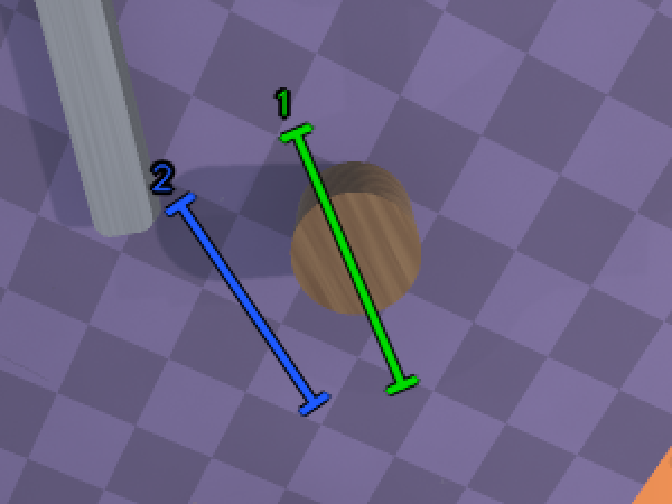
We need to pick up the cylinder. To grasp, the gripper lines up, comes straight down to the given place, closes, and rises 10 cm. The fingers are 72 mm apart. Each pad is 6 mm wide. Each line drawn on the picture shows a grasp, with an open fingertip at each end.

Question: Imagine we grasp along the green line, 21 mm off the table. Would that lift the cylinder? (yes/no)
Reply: yes
